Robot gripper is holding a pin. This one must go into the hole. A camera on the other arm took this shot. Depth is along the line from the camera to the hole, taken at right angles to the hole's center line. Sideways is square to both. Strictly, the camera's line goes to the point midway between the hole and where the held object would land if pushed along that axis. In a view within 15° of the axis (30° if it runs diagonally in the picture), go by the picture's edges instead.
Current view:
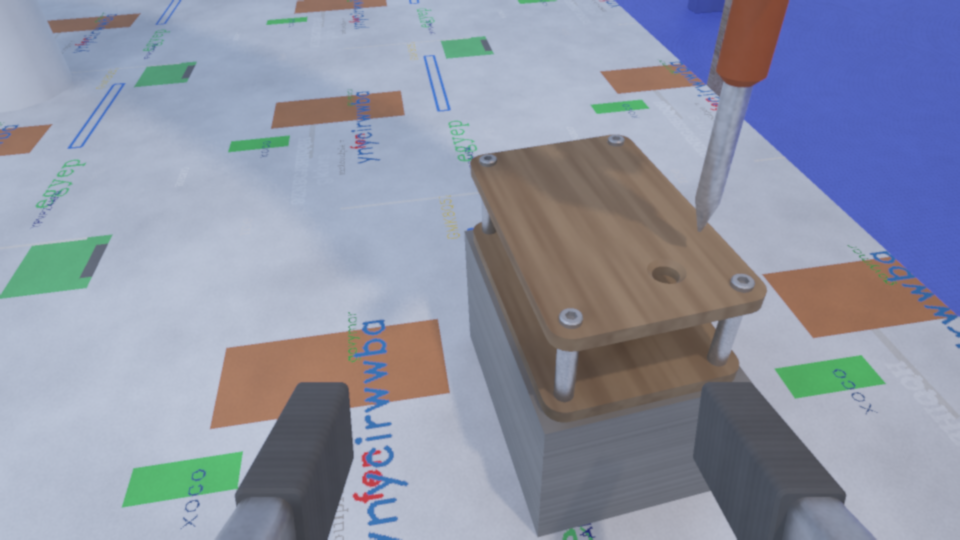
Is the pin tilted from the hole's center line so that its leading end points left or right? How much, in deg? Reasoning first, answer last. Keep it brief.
Leading end at (699, 231)
30 mm back along its center line: (730, 113)
If it were straight, that would be at (729, 115)
The difference has a component of 1.2 px right
At about 5.06 px/mm, that's 1.2 / 5.06 = 0.2 mm
Its top leans asin(0.2 / 30) = 0° that way
So: 0°
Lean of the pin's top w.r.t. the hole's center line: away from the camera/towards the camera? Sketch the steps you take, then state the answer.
Leading end at (699, 231)
30 mm back along its center line: (730, 113)
If it were straight, that would be at (729, 115)
The difference has a component of 3.1 px away from the camera
At about 2.1 px/mm, that's 3.1 / 2.1 = 1.5 mm
Its top leans asin(1.5 / 30) = 3° that way, so its leading end points towards the camera
So: Away
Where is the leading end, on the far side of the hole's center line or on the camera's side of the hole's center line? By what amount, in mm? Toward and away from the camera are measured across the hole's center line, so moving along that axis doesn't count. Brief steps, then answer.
Leading end at (699, 231), hole at (666, 271)
Gap along the axis ≈ 6.4 mm
Pushed straight in, it lands at (694, 251)
Its miss has a component of 24.5 px away from the camera
Scale that way ≈ 2.53 px/mm
Offset = 24.5 / 2.53 = 9.7 mm
So: Far side, 9.7 mm
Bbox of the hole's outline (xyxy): [652, 262, 680, 280]
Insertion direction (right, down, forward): [0.03, 0.76, 0.65]
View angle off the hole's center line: 51°
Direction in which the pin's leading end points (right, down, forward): [0.00, 0.79, 0.62]
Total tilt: 3°
